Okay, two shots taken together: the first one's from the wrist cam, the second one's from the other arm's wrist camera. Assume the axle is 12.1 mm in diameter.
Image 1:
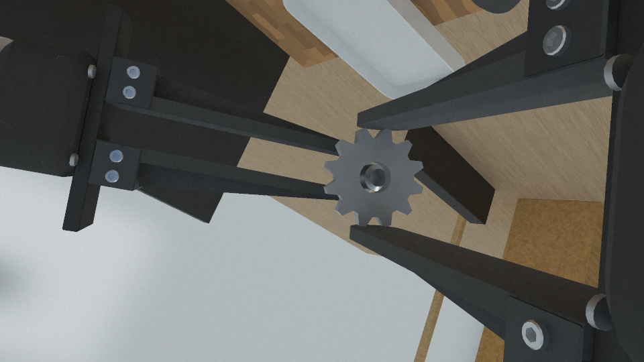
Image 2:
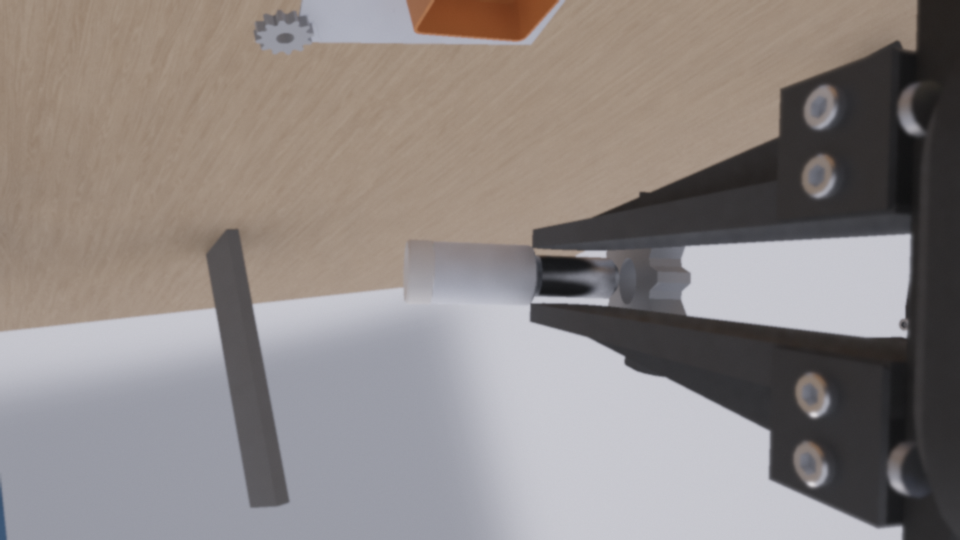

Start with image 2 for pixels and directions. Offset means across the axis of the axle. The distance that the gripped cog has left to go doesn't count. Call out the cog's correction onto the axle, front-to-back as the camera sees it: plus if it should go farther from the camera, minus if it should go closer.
+4.4 mm
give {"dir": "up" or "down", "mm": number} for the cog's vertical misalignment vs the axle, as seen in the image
{"dir": "down", "mm": 0.7}
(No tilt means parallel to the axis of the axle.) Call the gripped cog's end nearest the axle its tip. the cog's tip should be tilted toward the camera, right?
yes
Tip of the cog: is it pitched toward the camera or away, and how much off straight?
Away, 4°
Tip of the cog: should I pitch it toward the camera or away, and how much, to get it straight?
Toward, 4°
